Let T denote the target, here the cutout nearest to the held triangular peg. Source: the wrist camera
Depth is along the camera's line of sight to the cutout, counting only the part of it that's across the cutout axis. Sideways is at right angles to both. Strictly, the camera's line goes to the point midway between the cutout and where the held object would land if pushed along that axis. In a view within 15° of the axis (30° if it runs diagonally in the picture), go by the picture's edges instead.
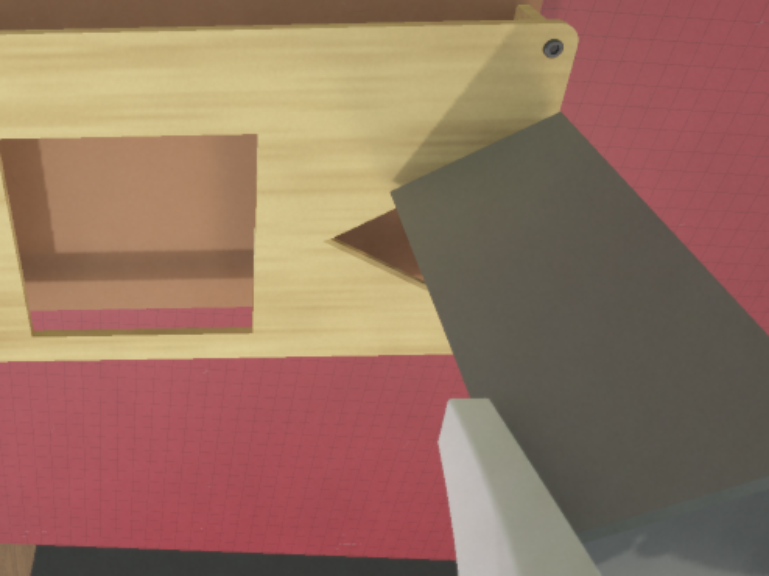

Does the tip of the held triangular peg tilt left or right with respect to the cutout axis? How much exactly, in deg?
Right, 1°

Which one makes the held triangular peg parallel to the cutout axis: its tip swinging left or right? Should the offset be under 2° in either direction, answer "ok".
ok

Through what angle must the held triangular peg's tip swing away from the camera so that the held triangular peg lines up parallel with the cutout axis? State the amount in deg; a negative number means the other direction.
-1

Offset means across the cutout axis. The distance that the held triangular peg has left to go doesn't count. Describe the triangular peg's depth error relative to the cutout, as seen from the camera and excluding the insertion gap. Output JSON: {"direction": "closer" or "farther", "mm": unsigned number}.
{"direction": "closer", "mm": 7.8}

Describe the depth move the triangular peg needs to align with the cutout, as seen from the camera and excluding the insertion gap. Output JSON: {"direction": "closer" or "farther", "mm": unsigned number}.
{"direction": "farther", "mm": 7.8}

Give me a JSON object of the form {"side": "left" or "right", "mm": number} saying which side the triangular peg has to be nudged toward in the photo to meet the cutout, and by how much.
{"side": "left", "mm": 18.4}

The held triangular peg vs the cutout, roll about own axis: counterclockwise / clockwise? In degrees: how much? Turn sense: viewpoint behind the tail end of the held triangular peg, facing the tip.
0°
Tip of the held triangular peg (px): (487, 188)
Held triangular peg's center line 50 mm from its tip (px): (569, 322)
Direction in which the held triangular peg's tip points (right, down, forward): [0.02, -0.56, 0.83]
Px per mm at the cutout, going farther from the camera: 3.1
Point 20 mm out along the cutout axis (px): (450, 287)
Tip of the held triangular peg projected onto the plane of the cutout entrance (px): (485, 184)
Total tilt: 1°
